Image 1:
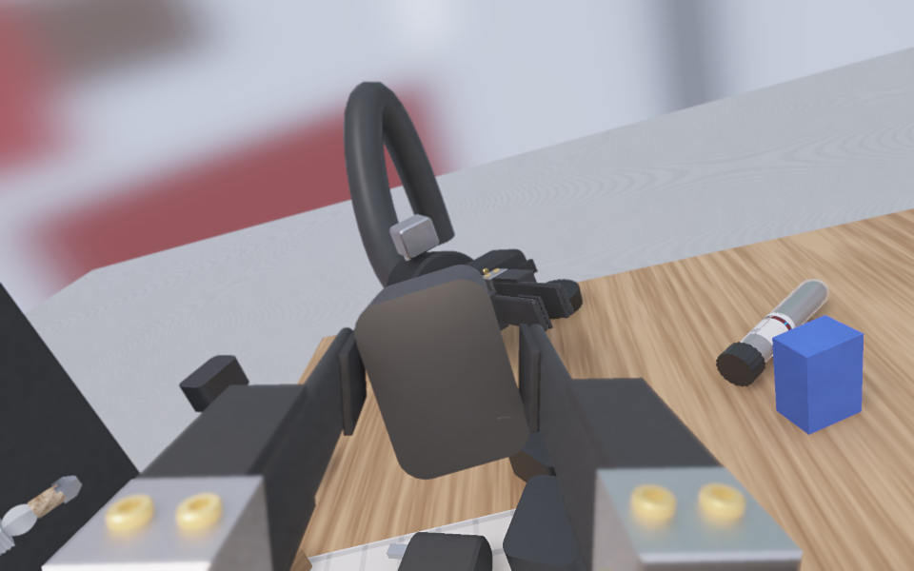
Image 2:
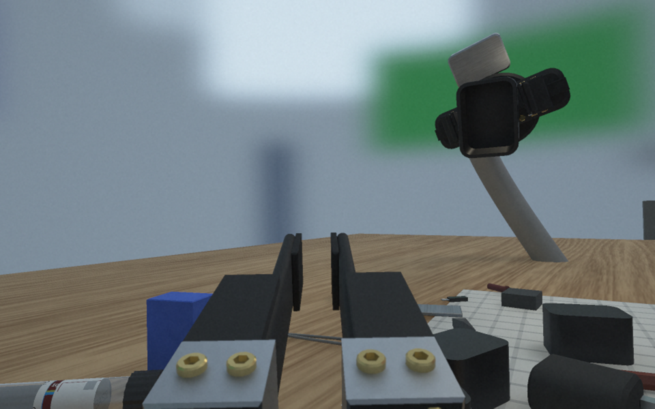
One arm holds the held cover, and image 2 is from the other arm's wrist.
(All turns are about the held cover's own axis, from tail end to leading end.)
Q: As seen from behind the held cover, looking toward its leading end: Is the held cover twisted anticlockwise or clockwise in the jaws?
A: anticlockwise
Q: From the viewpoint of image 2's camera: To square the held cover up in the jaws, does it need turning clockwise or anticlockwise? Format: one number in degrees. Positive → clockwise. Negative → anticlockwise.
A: -16.3
